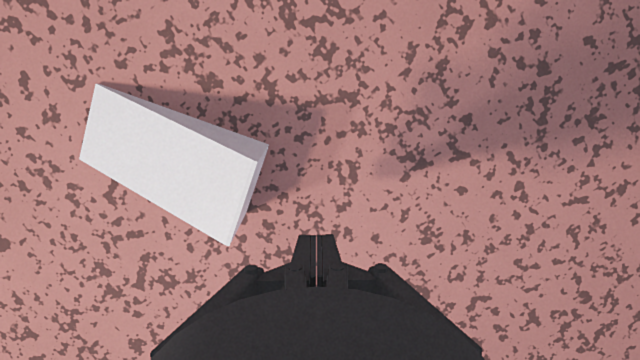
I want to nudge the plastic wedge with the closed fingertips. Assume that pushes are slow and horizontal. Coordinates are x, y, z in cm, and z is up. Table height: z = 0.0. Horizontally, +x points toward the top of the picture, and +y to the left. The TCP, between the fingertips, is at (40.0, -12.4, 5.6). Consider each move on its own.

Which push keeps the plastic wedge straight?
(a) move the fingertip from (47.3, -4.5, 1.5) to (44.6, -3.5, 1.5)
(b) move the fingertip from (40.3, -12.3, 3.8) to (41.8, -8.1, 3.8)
(b)

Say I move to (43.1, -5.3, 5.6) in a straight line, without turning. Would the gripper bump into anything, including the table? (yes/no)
no

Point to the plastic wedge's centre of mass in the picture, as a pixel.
(191, 165)

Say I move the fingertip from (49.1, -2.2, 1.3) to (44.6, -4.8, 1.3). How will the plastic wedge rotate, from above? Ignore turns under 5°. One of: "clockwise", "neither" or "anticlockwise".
anticlockwise

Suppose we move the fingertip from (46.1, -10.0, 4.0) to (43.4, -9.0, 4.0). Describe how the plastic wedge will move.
It slides, and turns clockwise by about 10° (seen from above).

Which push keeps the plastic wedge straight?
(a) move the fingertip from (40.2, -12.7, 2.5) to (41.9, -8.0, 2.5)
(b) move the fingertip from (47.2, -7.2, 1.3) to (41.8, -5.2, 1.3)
(a)

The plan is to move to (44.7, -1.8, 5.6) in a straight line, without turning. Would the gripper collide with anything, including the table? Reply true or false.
false
